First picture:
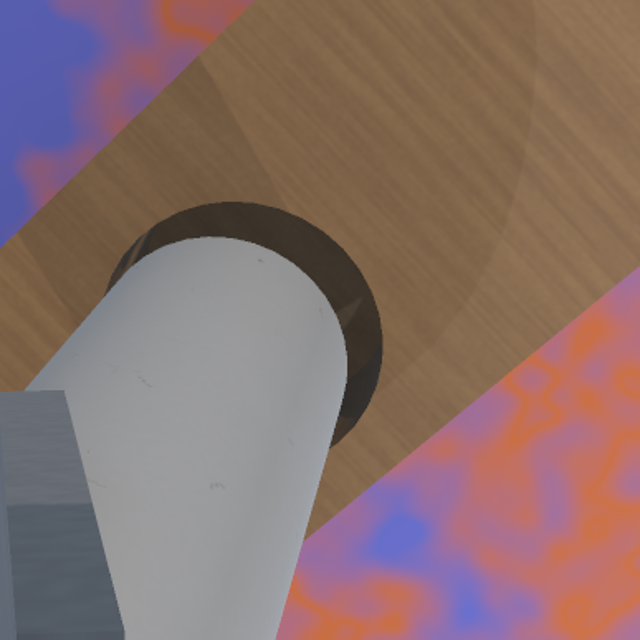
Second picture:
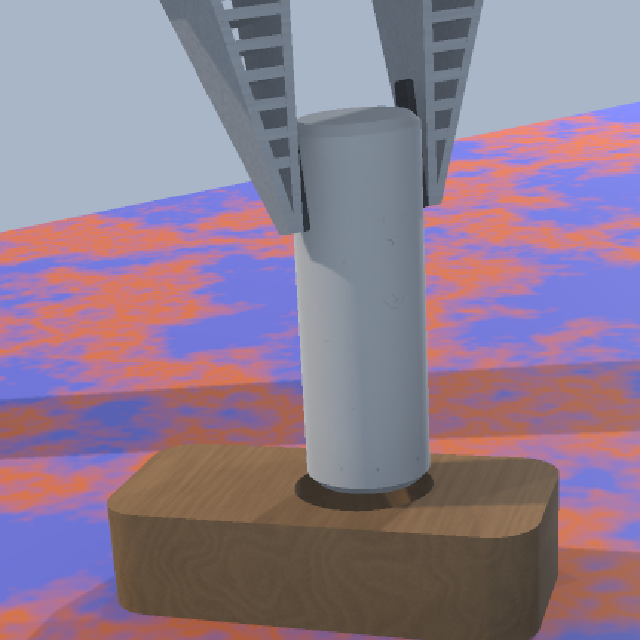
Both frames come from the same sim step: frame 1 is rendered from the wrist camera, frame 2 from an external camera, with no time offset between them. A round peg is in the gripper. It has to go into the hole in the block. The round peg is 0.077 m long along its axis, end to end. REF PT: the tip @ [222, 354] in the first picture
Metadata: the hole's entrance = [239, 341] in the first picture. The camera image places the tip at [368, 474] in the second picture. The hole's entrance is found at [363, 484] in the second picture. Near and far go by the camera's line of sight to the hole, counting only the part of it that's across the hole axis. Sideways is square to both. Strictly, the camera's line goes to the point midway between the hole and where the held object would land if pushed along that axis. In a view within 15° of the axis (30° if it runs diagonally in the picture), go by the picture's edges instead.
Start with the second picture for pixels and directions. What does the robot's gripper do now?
It's lined up and straight, so slide it straight in.
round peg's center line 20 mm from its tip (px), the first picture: [182, 430]
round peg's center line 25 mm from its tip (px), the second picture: [364, 365]
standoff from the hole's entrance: 2.6 mm
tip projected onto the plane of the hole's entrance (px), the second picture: [369, 485]
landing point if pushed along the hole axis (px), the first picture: [227, 345]
